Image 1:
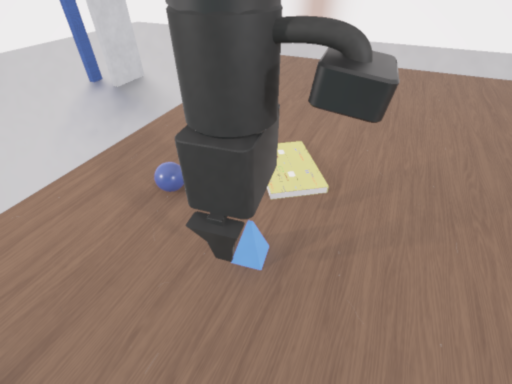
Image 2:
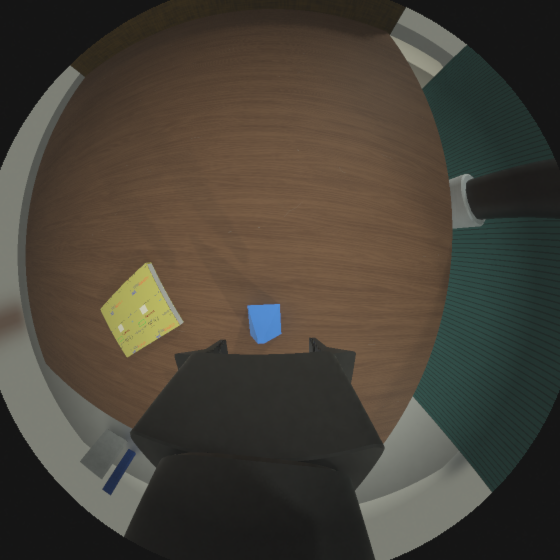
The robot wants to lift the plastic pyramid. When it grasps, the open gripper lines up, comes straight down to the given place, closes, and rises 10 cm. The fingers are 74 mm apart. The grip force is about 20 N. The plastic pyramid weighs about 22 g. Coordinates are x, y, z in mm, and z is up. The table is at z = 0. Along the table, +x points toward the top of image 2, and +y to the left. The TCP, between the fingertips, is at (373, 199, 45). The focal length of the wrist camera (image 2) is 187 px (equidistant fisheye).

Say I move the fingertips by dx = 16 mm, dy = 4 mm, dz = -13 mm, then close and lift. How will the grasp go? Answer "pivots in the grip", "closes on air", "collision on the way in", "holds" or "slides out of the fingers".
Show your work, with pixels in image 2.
Open fingertips: (225, 326) and (303, 324)
Their height above the table: 31 mm
Way in: clear.
The fingers overlap it by 21 mm from their tips.
Width at the pads: 16 mm
Once gripped, the pads press on it about 15° from head-on.
Weight: about 22 g
Center of mass: (263, 325), 3 mm horizontally from the middle of where it's gripped
The pads can hold that.
Answer: holds
